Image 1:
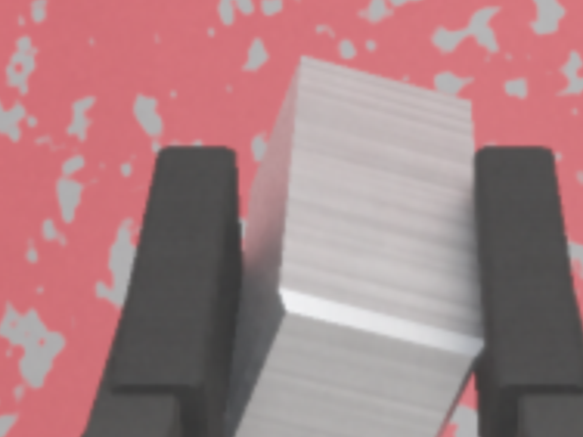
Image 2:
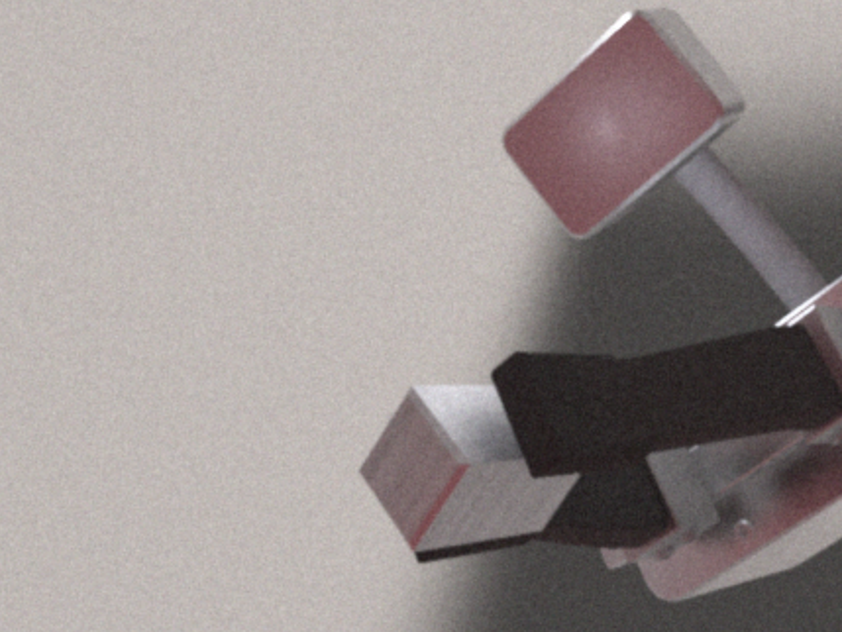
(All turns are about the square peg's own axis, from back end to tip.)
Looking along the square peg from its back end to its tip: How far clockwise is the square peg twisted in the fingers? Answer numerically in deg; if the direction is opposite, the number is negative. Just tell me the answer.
19

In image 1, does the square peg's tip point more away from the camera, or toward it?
away
